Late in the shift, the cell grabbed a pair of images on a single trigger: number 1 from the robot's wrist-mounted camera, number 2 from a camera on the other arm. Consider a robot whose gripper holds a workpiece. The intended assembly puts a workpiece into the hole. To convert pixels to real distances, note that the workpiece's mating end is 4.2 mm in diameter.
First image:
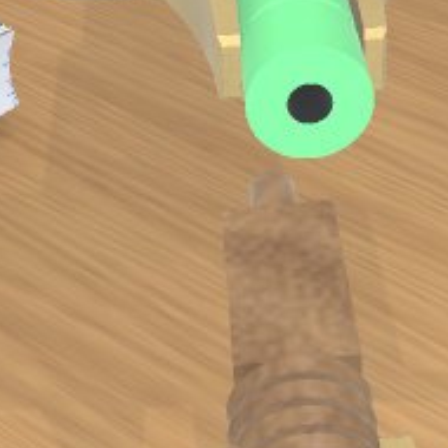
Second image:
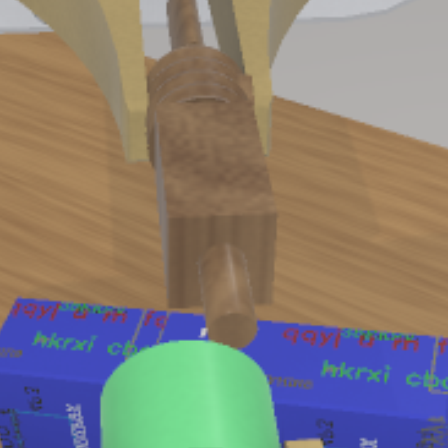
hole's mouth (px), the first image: (310, 103)
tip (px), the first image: (271, 187)
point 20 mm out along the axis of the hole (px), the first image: (333, 221)
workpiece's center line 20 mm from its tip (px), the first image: (290, 332)
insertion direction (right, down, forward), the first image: [-0.09, -0.59, 0.80]
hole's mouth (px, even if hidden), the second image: (185, 402)
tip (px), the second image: (232, 332)
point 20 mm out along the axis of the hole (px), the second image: (167, 236)
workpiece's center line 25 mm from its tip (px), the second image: (206, 165)
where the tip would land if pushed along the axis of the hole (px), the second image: (246, 423)
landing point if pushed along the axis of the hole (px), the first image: (263, 129)

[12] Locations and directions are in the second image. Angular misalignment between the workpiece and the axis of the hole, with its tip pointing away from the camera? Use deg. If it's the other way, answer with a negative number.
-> -1.9

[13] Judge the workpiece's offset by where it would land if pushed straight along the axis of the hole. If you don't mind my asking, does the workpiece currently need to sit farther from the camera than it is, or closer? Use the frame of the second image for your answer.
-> closer

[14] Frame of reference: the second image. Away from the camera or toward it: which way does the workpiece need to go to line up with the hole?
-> toward

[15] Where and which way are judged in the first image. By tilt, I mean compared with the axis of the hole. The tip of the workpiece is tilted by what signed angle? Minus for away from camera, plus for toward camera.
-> +1.9°
